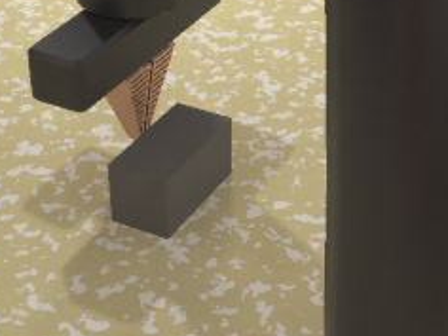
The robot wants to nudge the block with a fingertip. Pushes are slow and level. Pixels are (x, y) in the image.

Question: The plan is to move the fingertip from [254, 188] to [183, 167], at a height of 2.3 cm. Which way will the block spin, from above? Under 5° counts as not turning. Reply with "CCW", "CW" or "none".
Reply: none
